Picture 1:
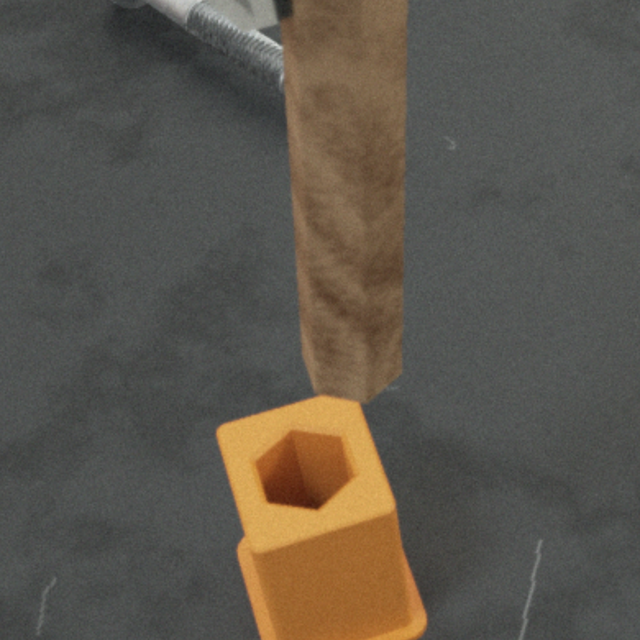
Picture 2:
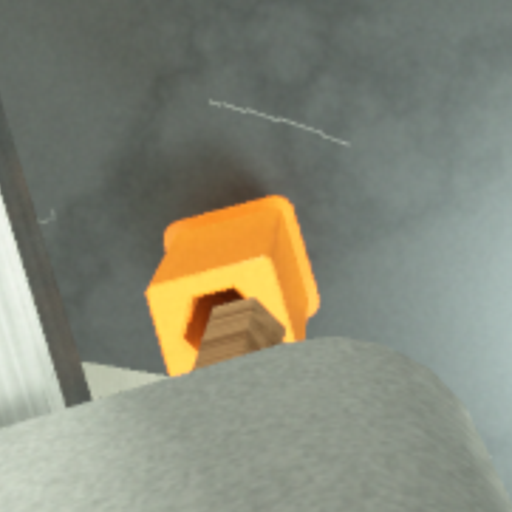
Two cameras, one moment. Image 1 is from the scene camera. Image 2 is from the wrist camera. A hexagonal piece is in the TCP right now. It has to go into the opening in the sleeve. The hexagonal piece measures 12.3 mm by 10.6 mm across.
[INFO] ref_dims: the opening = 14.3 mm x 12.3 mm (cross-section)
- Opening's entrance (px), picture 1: [303, 466]
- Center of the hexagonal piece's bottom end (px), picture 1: [352, 366]
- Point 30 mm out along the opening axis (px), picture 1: [272, 327]
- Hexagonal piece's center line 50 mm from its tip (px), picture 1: [344, 57]
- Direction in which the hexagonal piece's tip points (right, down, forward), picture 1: [-0.08, 0.62, 0.78]
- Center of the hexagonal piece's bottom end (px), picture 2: [244, 338]
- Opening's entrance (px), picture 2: [223, 329]
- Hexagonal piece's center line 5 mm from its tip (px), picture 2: [242, 348]
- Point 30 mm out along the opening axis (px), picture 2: [200, 406]
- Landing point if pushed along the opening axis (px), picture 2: [260, 272]
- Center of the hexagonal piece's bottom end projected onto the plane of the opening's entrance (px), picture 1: [374, 499]

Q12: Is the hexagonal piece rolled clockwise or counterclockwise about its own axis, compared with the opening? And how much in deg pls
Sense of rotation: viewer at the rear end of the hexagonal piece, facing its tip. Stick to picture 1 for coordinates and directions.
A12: 0 degrees

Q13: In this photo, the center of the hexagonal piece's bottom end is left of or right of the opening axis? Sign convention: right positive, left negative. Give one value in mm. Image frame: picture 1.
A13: 8

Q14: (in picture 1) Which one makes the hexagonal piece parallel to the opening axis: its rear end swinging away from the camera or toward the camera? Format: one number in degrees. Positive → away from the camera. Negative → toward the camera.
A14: 2

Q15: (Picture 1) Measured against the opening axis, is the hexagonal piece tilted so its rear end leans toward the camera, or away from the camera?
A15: Toward

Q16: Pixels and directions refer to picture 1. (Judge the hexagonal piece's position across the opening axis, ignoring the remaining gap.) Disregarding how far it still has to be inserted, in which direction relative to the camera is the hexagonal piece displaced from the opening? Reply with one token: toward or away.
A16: toward

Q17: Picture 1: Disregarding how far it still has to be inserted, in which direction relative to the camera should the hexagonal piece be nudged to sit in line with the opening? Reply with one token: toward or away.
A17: away

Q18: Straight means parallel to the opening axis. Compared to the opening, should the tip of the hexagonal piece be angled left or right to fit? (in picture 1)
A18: Right.
